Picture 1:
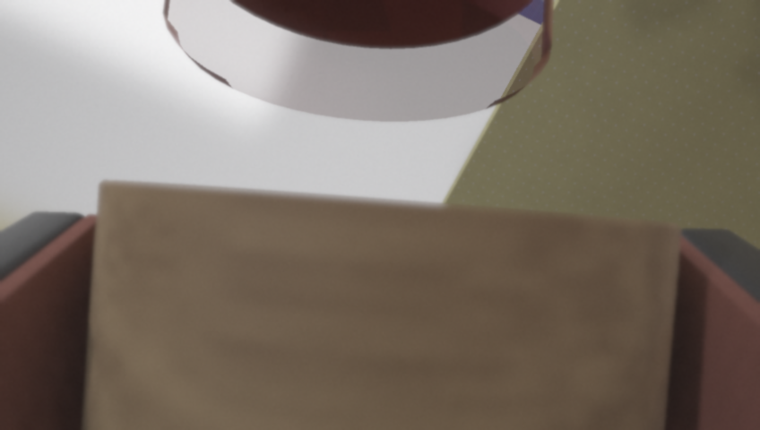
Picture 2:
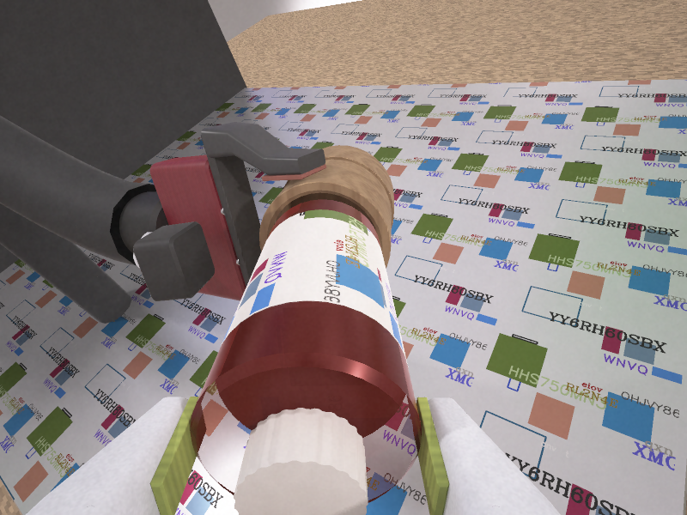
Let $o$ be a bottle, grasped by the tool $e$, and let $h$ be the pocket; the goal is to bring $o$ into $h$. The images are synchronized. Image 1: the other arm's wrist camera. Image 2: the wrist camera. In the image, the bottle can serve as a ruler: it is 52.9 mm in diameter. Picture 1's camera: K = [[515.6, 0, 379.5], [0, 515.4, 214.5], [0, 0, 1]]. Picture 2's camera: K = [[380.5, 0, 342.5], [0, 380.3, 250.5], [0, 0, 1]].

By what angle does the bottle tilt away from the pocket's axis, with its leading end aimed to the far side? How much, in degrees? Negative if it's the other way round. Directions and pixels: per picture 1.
-7.2

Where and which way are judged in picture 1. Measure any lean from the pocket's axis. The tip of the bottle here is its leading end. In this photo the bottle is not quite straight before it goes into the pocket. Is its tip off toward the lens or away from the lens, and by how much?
Toward the lens, 7.2°

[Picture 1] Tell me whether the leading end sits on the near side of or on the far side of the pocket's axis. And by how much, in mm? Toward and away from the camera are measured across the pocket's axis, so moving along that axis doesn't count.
Far side, 4.5 mm

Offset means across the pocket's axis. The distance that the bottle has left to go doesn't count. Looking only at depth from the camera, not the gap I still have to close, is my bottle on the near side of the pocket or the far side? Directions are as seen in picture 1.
It's on the far side.

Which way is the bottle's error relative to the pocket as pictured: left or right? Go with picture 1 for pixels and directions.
Left

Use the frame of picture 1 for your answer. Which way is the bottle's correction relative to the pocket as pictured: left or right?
Right

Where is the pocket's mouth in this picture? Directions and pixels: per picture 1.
(387, 203)

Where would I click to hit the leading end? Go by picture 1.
(358, 71)

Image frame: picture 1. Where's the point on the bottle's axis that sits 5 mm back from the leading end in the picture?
(361, 38)

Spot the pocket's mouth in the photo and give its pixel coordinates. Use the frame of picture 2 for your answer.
(323, 246)

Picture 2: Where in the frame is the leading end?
(324, 252)

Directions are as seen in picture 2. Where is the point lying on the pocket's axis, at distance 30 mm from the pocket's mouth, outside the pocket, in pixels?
(313, 275)

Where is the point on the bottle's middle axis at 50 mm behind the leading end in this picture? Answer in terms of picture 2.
(318, 313)

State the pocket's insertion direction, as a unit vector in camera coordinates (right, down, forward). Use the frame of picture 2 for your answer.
[0.12, -0.45, 0.89]

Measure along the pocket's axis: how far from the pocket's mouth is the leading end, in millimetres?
18.6 mm

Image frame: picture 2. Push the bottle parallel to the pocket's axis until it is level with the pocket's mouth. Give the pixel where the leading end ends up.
(329, 235)

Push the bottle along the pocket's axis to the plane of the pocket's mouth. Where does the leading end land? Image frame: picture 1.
(348, 200)

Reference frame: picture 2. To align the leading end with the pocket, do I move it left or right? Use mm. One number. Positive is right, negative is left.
-1.1

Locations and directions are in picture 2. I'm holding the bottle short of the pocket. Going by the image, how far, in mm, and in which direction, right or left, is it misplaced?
1.1 mm, right
